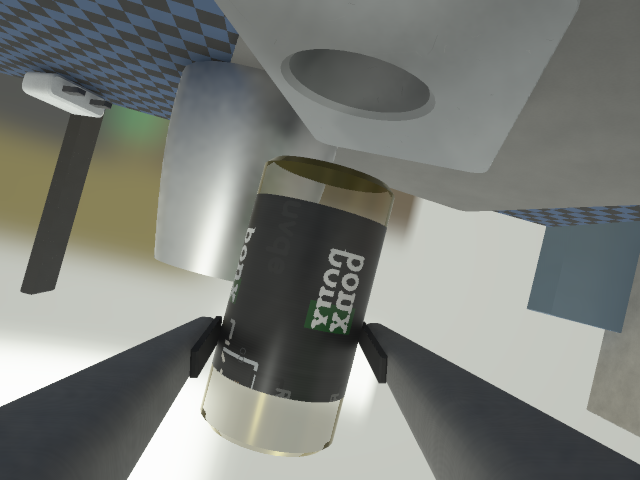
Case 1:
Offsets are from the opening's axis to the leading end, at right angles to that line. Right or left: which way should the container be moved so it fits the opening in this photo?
right
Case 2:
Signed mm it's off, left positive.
0.9 mm
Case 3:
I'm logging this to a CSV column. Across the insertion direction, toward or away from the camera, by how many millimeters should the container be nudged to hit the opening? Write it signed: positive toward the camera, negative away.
2.0
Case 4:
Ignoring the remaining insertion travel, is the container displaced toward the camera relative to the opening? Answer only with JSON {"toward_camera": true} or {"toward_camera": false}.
{"toward_camera": false}
